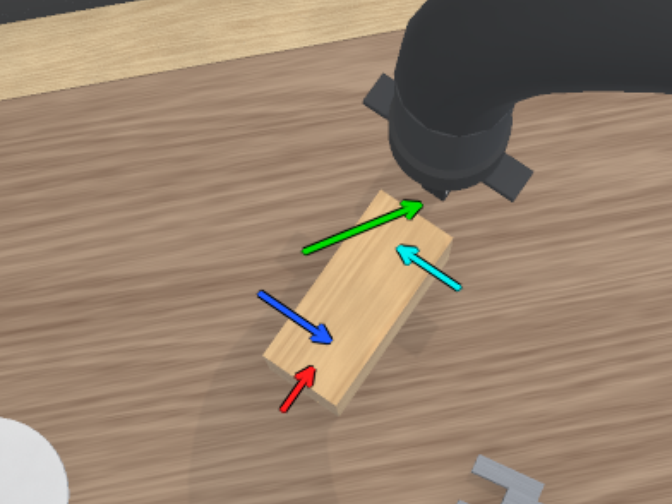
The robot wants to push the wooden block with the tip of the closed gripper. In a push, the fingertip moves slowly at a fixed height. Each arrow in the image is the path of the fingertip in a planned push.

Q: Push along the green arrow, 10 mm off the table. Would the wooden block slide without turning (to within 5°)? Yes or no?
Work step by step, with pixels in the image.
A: The push goes from (305, 251) to (418, 204).
In the image, it goes mostly right.
The center of mass is at (359, 305). Projected to the push's height, it's at (359, 311).
The push's line passes above the center of mass.
Pushing right, above the center of mass, turns it clockwise.
Answer: No
